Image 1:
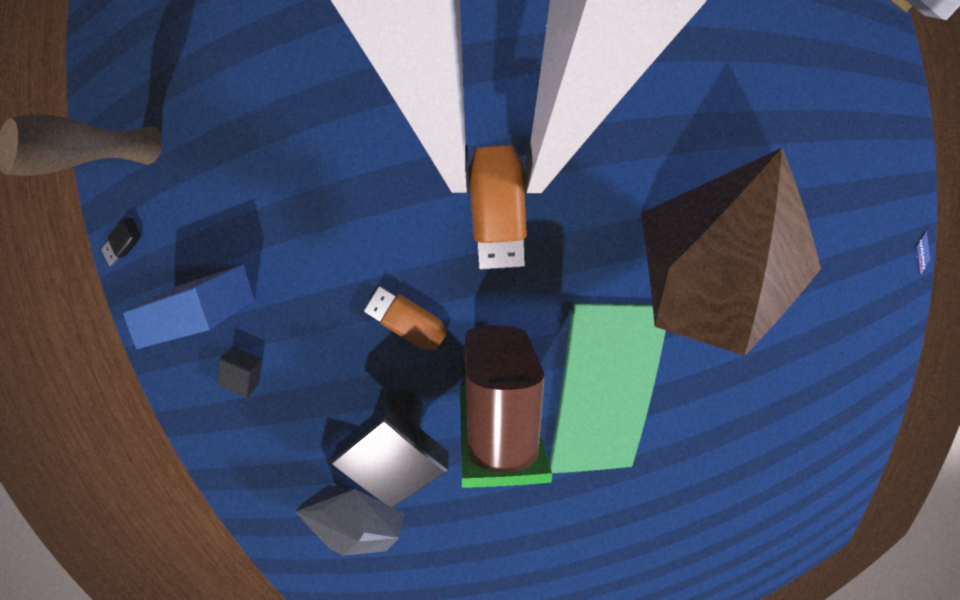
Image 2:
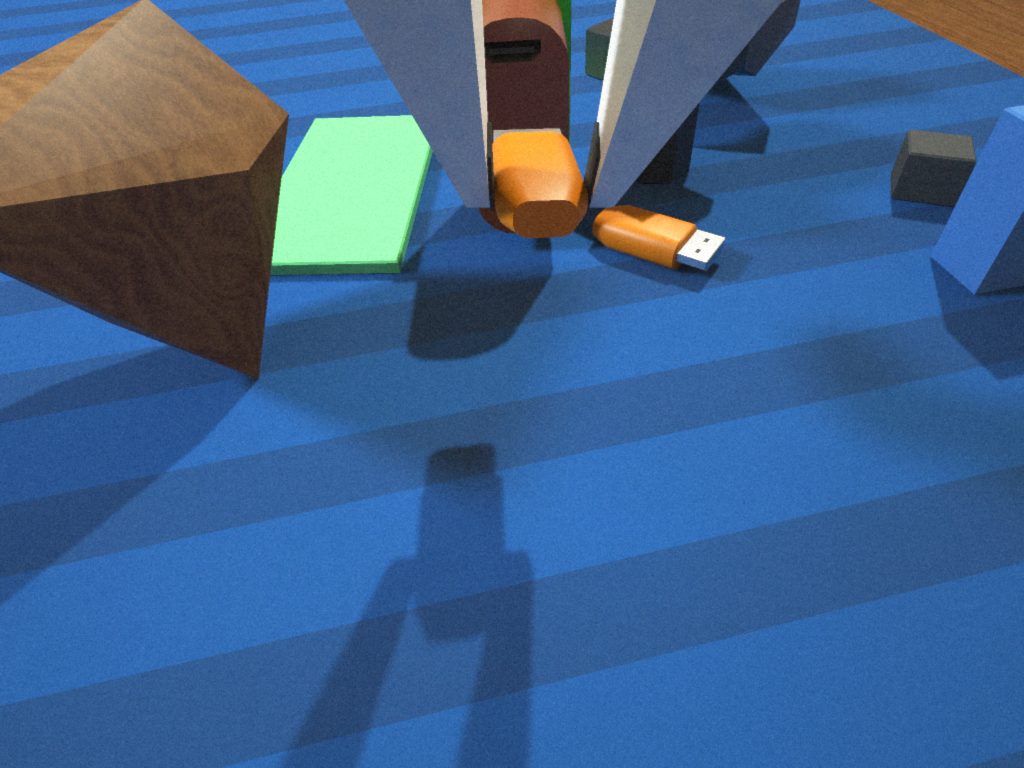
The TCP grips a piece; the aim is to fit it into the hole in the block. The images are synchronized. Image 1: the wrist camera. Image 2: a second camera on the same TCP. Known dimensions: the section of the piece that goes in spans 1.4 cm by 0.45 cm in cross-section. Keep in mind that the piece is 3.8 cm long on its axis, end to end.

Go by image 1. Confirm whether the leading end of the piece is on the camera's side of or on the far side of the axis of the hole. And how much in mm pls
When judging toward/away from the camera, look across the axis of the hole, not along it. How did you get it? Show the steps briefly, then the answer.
Image 1: tip at (501, 266), hole at (509, 378)
Image 2: tip at (526, 139), hole at (511, 51)
Let g be the gap along the axis, d the offset away from image 1's camera, and s the offset to the right in image 1
s ≈ -3.3 mm
In image 1 it looks 35.3 mm out along the axis: 0.88 g + 0.47 d + 0.01 s = 35.3
In image 2 it looks 16.7 mm out along the axis: 0.33 g + 0.94 d - 0.07 s = 16.7
Solving: g = 37.9 mm, d = 4.2 mm
Final answer: far side, 4.2 mm
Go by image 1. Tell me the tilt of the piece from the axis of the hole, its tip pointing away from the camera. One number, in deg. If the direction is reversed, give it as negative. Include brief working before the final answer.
If it were straight, the piece would be seen about 78° from end-on
It's seen about 72° from end-on
Its rear end leans 78 - 72 = 6° towards the camera, so its tip points away from the camera
Final answer: 6
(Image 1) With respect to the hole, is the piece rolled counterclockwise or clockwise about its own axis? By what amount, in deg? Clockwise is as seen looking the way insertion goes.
clockwise, 3 deg
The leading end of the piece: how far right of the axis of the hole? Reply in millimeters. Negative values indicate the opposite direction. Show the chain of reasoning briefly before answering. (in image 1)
Tip at (501, 266), hole at (509, 378)
Gap along the axis ≈ 37.6 mm
Pushed straight in, it lands at (500, 372)
Its miss has a component of 9.6 px left
Scale that way ≈ 2.92 px/mm
Offset = 9.6 / 2.92 = 3.3 mm
Final answer: -3.3
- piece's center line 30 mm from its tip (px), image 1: (496, 171)
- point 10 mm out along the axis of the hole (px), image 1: (510, 351)
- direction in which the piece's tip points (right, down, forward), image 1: [0.07, 0.92, 0.38]
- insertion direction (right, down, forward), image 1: [0.00, 0.96, 0.29]
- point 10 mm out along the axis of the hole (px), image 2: (511, 67)
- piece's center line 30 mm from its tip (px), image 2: (541, 200)
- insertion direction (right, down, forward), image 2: [0.00, -0.72, 0.69]
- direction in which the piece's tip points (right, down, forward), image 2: [-0.07, -0.65, 0.76]
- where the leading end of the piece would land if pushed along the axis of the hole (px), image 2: (523, 70)
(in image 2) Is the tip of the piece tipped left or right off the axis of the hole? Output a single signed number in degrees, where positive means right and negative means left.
-4
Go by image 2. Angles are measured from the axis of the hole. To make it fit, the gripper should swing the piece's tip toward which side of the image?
Right
